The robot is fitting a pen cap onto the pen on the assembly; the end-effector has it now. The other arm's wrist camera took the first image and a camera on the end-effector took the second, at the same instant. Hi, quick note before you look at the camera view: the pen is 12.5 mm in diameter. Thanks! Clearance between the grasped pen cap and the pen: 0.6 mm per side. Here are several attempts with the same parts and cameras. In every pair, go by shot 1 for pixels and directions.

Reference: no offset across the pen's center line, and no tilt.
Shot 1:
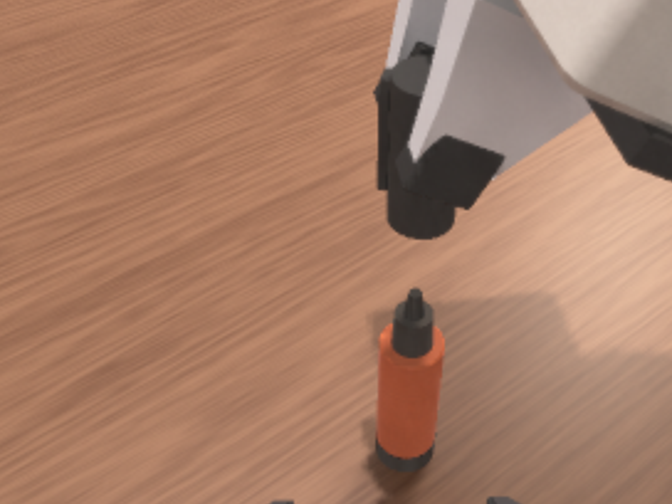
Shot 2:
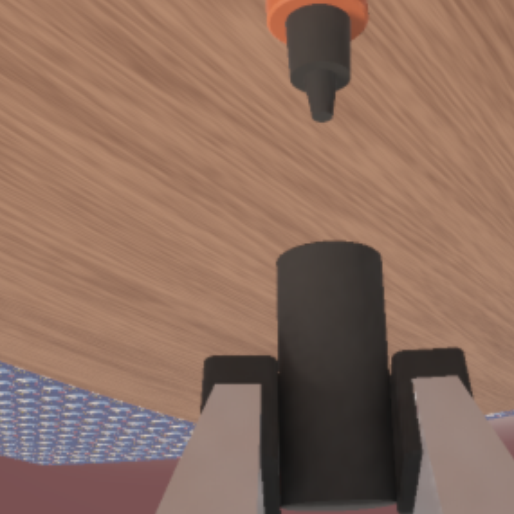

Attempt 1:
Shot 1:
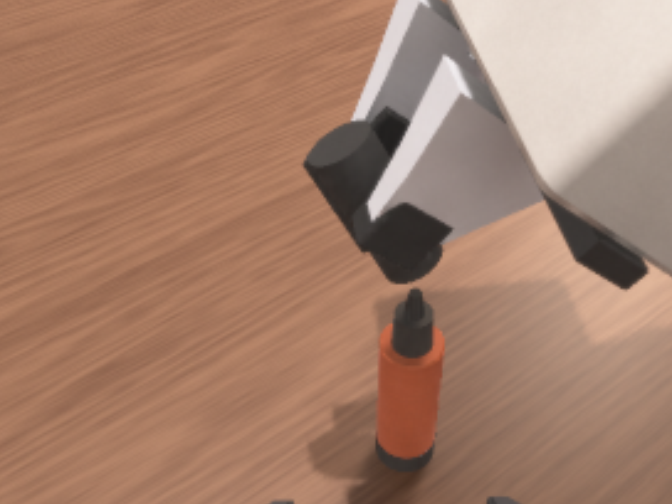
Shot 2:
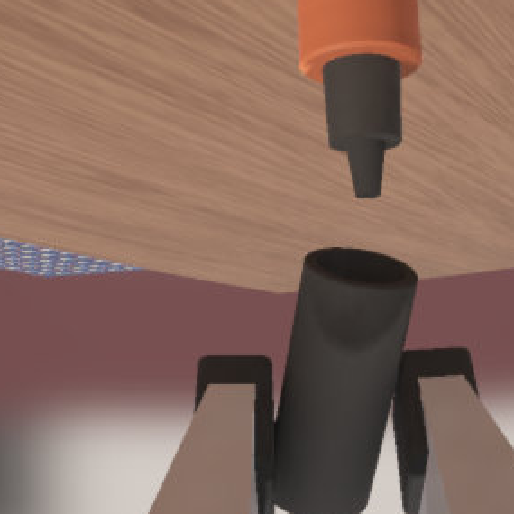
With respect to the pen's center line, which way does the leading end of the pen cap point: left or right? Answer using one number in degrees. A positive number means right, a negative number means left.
+29

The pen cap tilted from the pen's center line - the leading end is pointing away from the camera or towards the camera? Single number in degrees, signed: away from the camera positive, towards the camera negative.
-4
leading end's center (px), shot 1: [414, 261]

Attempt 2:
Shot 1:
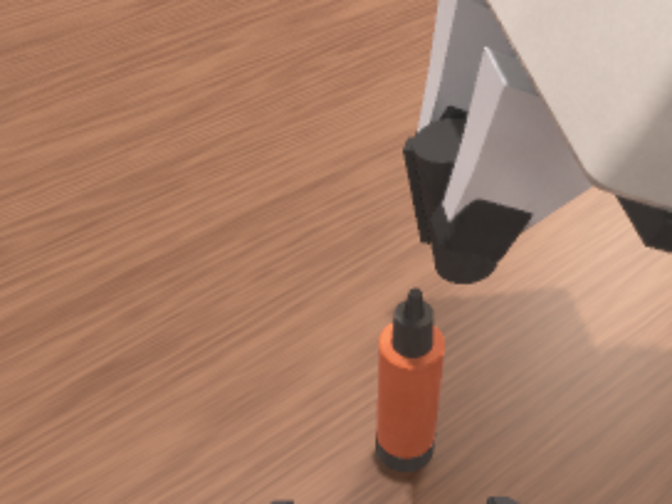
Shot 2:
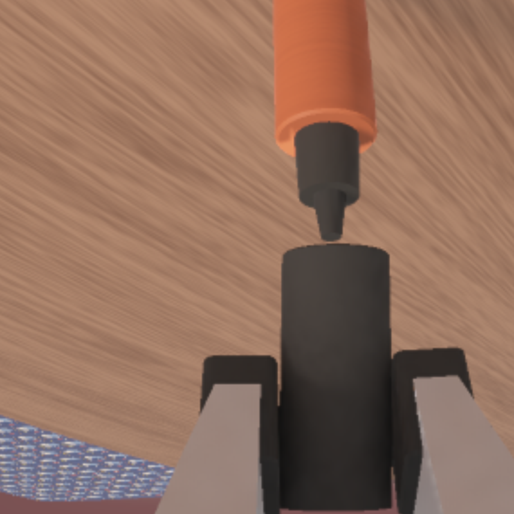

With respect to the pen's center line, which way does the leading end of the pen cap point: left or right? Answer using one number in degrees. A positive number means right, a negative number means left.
+11

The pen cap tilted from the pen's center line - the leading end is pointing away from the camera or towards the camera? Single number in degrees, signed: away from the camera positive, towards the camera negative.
+1
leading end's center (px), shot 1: [466, 262]

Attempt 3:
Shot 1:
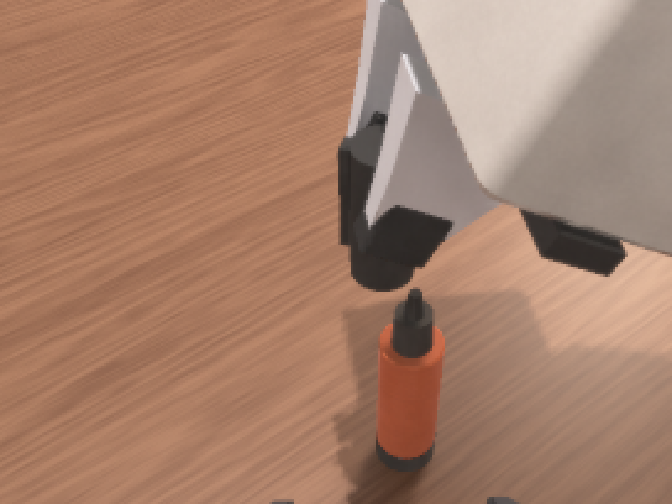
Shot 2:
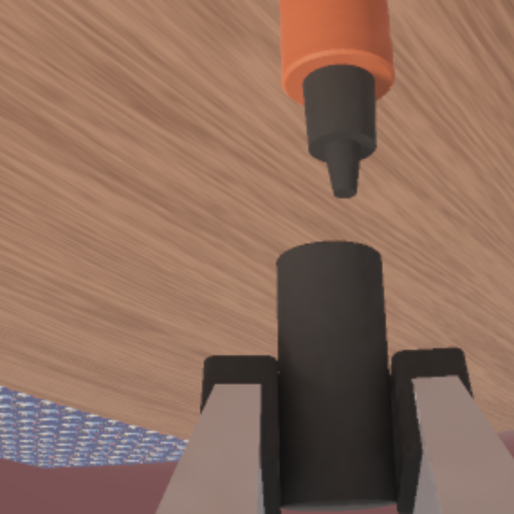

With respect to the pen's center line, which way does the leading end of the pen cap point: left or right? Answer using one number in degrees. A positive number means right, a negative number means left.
0

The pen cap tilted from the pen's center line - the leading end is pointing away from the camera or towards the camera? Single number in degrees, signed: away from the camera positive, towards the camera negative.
0
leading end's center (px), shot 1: [382, 269]

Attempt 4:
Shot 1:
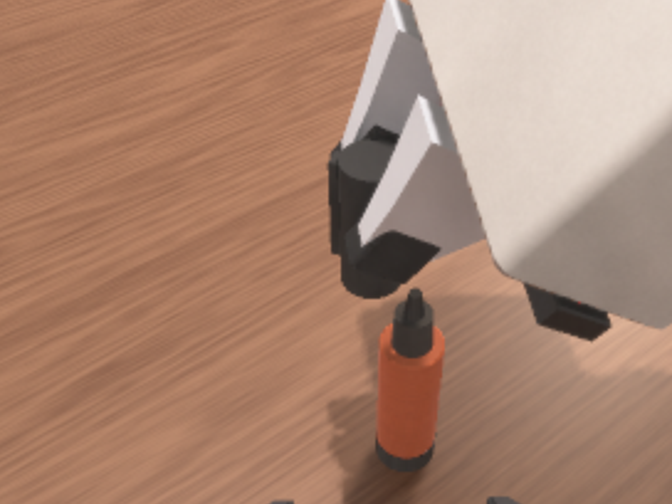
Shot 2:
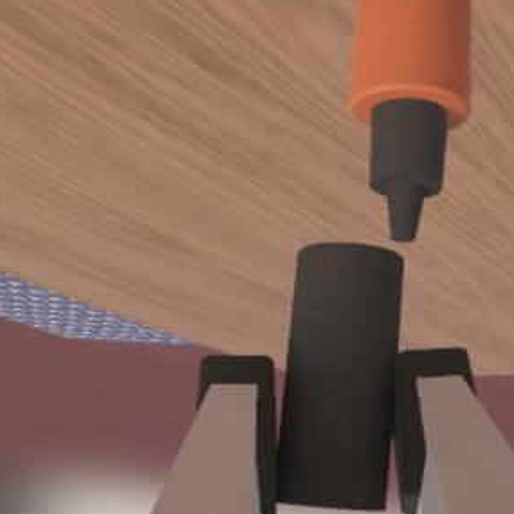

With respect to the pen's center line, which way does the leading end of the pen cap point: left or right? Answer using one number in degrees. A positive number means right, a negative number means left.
0

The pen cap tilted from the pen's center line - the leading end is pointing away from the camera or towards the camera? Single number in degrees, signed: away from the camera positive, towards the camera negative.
0
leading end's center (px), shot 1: [371, 277]

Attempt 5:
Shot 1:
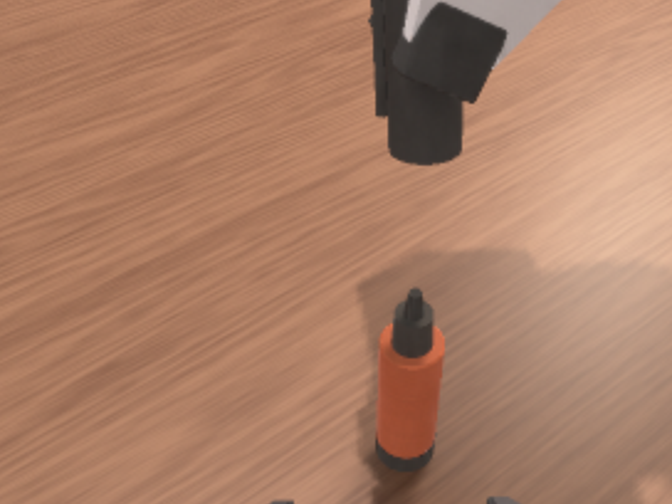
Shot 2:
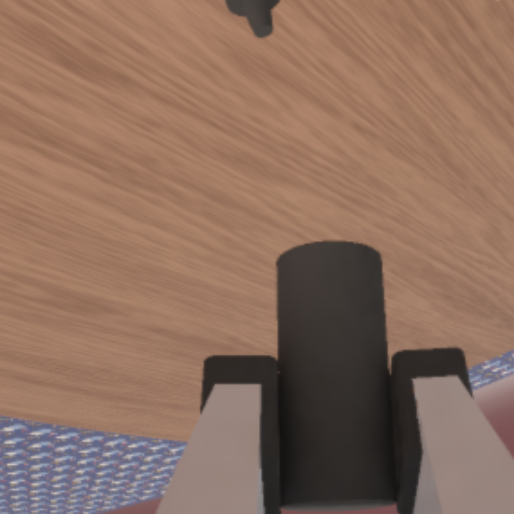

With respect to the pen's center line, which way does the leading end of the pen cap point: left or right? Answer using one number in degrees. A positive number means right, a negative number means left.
+4

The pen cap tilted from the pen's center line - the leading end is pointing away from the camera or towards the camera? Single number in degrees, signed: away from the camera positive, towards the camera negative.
-12
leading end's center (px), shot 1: [425, 150]
